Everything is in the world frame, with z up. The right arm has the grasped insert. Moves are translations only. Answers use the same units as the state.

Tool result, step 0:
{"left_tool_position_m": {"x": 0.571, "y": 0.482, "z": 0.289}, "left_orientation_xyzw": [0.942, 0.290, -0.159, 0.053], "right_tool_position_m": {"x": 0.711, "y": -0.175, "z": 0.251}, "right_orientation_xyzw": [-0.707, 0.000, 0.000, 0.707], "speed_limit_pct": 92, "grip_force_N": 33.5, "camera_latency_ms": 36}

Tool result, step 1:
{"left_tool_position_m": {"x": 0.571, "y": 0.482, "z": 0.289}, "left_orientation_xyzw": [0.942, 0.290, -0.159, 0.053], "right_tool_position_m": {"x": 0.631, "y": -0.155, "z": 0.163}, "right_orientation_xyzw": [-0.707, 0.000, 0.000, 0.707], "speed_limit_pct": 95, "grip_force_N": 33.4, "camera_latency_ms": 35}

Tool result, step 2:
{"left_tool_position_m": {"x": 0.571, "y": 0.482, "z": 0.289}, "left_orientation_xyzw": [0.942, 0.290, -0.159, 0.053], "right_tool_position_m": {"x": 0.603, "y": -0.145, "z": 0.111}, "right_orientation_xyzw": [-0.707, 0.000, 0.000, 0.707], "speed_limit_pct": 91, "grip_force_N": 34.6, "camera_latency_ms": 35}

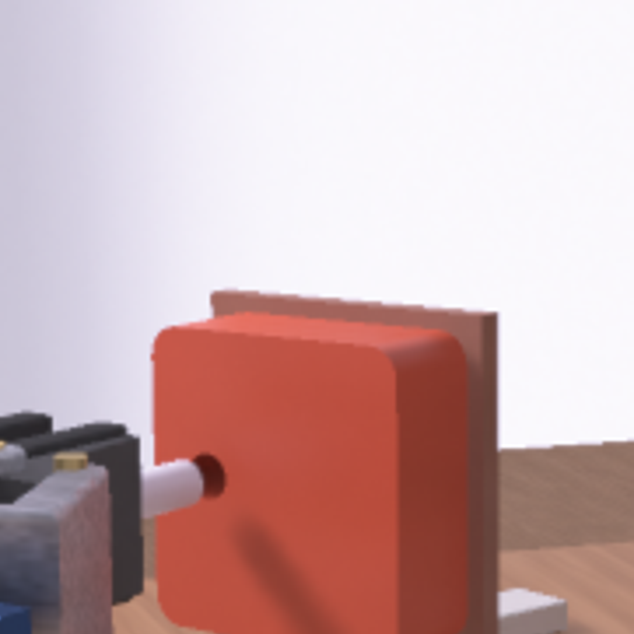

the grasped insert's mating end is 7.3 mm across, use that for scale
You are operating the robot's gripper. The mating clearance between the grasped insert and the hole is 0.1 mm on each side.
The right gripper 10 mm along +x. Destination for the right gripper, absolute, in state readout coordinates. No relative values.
{"x": 0.613, "y": -0.145, "z": 0.111}
